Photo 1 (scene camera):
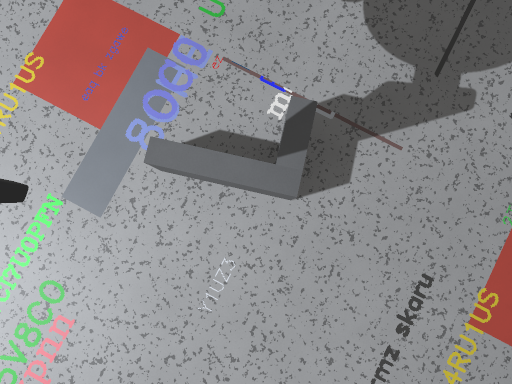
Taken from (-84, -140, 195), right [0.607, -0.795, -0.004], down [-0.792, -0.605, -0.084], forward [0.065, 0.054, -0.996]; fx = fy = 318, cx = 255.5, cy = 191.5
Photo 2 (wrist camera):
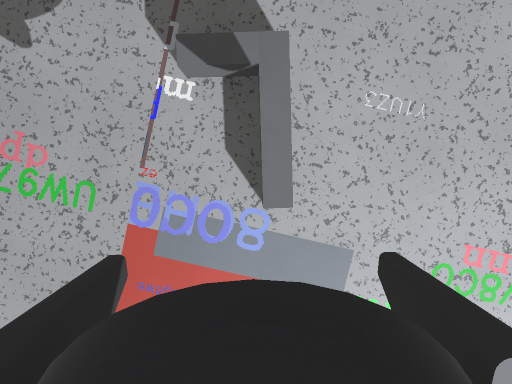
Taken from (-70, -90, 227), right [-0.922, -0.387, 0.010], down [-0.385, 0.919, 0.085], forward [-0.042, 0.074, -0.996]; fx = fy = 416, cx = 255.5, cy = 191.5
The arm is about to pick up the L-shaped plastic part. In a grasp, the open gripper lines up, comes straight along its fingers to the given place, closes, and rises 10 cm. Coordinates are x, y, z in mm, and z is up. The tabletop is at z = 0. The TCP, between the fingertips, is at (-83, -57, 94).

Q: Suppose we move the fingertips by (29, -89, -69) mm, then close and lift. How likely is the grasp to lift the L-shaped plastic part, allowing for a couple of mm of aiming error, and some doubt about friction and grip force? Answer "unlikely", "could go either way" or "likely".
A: could go either way
